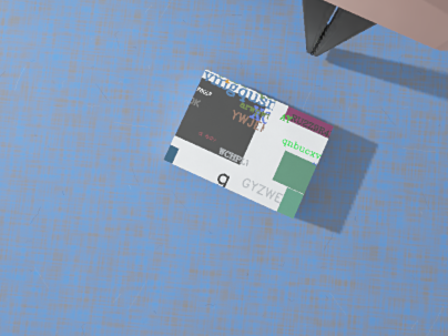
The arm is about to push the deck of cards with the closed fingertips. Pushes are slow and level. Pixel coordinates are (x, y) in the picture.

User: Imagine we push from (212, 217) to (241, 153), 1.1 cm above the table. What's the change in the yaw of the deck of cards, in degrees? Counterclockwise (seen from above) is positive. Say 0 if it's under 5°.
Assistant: 0
